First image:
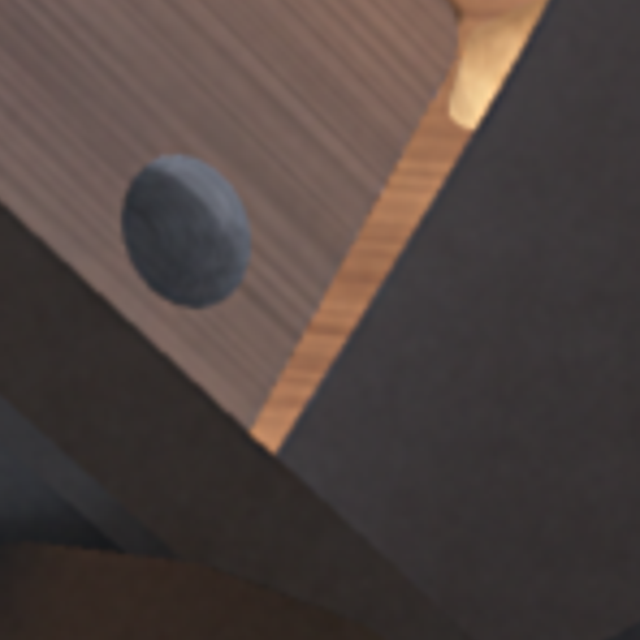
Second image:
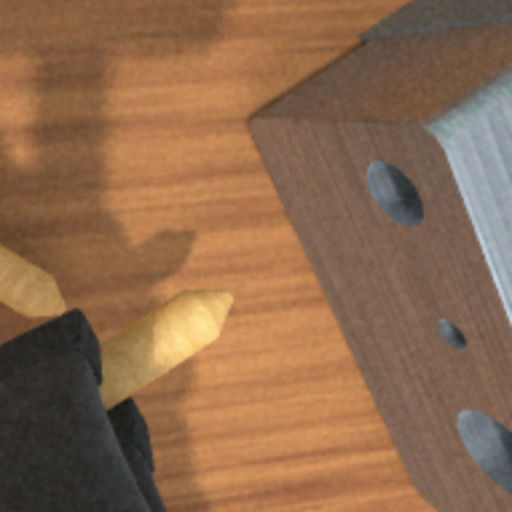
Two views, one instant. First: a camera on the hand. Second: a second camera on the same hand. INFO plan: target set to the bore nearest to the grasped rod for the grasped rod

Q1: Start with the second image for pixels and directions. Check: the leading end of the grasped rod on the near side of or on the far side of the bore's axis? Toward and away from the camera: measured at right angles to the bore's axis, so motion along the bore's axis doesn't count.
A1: Far side
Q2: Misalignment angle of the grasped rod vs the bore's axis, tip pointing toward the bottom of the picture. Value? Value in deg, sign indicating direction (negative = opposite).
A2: 0
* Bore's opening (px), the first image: (187, 231)
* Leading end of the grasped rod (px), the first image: (459, 110)
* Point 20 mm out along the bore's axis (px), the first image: (339, 163)
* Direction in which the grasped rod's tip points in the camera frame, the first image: [-0.67, 0.38, 0.63]
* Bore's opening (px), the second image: (394, 194)
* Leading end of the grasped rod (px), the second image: (229, 295)
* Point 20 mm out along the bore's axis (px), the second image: (296, 258)
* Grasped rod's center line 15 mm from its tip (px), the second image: (155, 343)
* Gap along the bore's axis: 33 mm
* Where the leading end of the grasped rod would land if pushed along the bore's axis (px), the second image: (388, 190)
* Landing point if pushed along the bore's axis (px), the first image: (198, 227)
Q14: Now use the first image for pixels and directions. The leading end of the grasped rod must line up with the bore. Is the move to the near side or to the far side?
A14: Near side
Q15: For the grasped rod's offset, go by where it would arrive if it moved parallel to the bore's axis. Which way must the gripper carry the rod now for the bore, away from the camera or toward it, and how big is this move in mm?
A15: Toward the camera, 1 mm.
